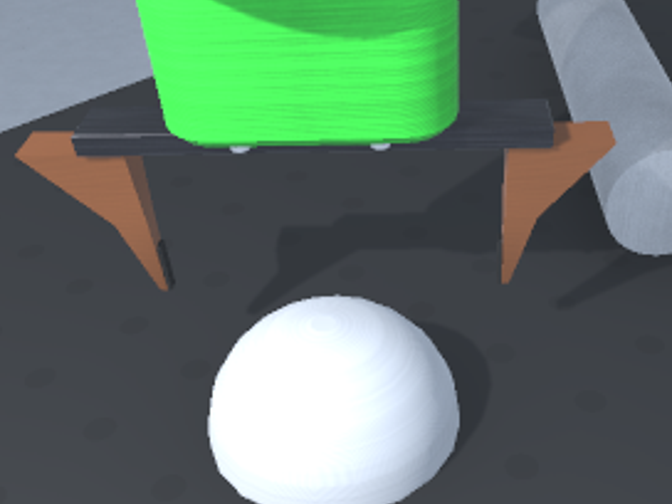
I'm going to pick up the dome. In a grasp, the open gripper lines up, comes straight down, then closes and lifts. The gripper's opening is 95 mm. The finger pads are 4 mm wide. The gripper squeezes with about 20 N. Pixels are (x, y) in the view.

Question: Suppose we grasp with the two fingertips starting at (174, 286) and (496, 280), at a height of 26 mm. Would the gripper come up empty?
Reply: Yes
